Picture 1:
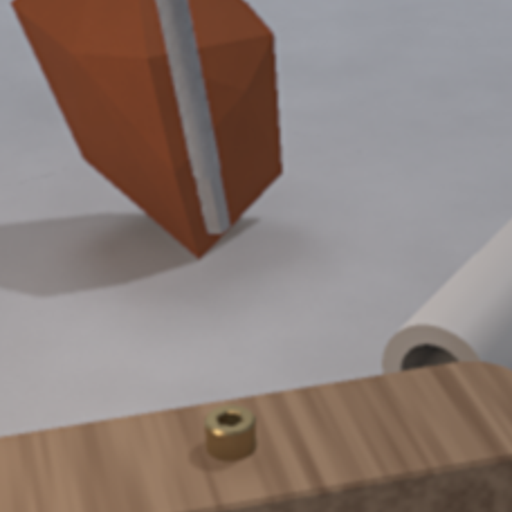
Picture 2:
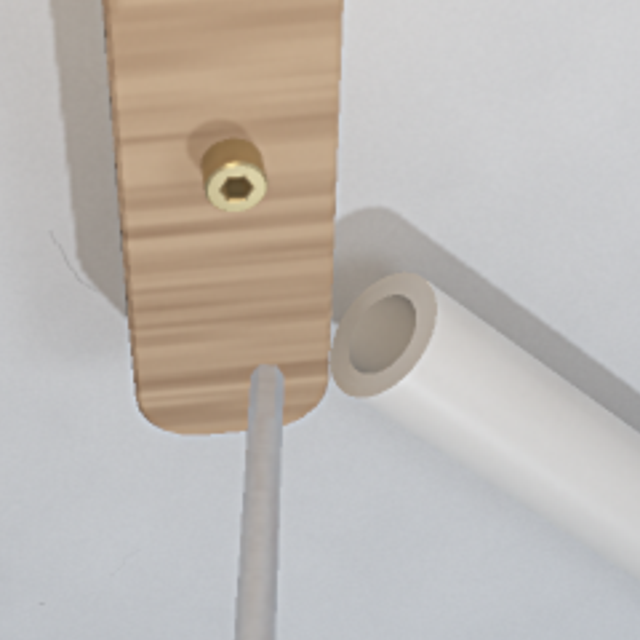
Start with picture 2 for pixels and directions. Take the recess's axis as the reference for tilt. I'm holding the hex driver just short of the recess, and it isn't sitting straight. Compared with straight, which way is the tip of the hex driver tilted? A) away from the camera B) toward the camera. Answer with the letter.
A

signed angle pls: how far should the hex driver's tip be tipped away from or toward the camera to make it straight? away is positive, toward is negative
-10°

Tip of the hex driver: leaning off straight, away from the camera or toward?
Away

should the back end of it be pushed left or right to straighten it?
right

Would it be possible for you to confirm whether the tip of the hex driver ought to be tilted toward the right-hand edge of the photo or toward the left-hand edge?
It ought to be tilted toward the left-hand edge.

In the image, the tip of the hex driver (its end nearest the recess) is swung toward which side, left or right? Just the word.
right

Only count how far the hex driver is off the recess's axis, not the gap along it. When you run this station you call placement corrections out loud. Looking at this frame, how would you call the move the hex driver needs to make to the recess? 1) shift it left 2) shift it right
2

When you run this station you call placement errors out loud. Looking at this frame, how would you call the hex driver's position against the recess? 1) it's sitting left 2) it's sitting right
1
